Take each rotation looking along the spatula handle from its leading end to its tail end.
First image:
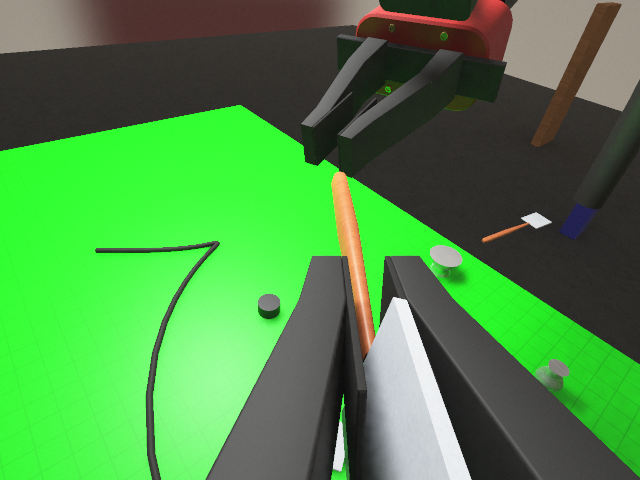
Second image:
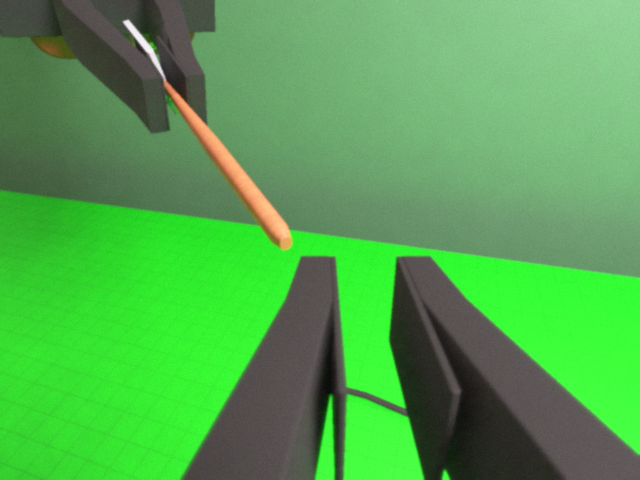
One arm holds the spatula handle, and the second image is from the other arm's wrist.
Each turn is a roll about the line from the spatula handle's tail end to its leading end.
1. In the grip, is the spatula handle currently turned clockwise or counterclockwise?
Counterclockwise
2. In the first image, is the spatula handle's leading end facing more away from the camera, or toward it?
Away
